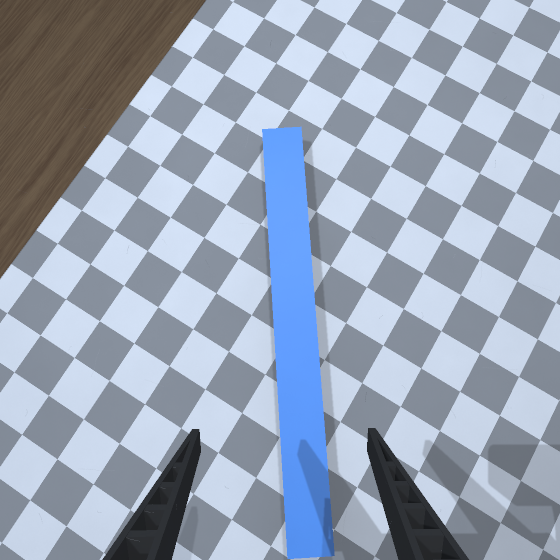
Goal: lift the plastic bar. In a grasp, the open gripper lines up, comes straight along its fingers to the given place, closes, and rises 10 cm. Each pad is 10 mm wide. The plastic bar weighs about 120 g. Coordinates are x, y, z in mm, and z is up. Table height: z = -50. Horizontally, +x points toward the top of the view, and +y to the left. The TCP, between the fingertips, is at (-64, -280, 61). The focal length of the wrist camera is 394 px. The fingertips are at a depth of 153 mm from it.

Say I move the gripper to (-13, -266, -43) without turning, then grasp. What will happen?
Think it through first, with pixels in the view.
Open fingertips: (212, 324) and (309, 323)
Their height above the table: 7 mm
Way in: a finger hits the plastic bar at (311, 338).
Answer: A finger hits the plastic bar on the way in.

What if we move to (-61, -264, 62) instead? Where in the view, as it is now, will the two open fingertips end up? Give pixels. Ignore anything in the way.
(156, 431) and (324, 430)

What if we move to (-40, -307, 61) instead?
(270, 375) and (433, 374)

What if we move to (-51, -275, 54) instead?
(192, 401) and (349, 400)

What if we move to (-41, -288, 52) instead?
(224, 377) and (379, 376)

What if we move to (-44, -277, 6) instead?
(216, 375) and (338, 375)

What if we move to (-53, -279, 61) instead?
(197, 408) and (362, 407)

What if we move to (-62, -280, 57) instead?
(202, 431) and (365, 430)

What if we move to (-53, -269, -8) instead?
(205, 391) and (320, 391)
